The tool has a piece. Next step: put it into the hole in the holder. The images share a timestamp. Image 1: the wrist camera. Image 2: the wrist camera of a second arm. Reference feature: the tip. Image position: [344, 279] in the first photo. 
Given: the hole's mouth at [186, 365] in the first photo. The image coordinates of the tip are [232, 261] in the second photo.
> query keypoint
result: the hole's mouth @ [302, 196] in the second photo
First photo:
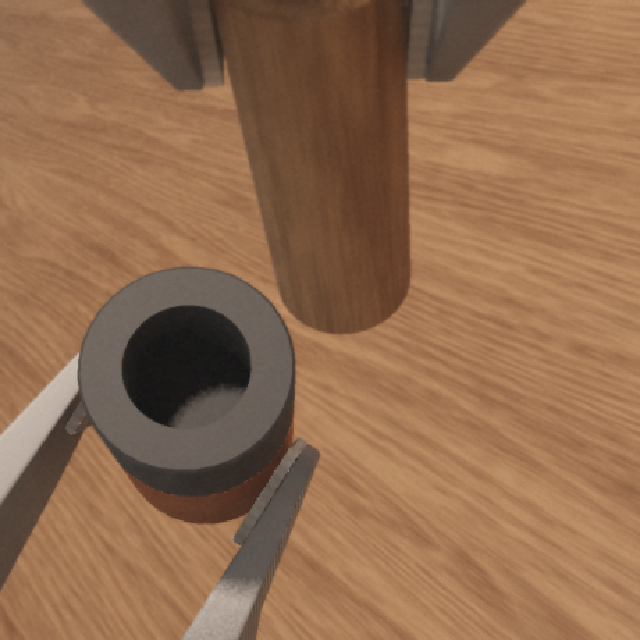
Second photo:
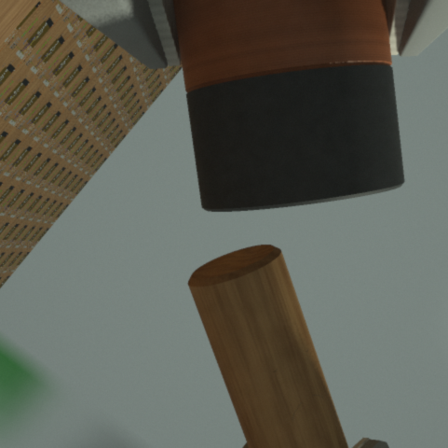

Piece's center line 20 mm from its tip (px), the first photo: [330, 164]
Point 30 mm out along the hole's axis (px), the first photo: [157, 263]
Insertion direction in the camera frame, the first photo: [-0.04, 0.33, 0.94]
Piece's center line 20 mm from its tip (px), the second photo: [275, 382]
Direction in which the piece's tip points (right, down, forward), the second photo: [-0.32, -0.93, -0.19]
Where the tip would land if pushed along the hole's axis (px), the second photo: [224, 198]
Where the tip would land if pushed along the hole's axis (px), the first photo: [339, 309]
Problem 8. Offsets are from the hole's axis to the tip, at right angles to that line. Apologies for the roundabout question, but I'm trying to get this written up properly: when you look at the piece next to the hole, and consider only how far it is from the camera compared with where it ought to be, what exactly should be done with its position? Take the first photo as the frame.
Move it closer to the camera
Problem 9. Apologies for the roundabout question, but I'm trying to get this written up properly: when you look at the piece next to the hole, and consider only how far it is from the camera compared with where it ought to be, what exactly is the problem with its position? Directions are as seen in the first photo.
It's too far from the camera
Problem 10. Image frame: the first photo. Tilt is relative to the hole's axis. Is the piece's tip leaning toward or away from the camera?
It's leaning toward the camera.
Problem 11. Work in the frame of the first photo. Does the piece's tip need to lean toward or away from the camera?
It needs to lean away from the camera.
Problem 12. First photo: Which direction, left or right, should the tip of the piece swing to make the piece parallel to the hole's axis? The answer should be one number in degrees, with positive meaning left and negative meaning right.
6.2
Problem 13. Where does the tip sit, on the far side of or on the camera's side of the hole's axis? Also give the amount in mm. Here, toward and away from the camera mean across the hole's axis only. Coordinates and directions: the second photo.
15.9 mm to the far side
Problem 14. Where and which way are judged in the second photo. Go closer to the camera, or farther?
Closer.
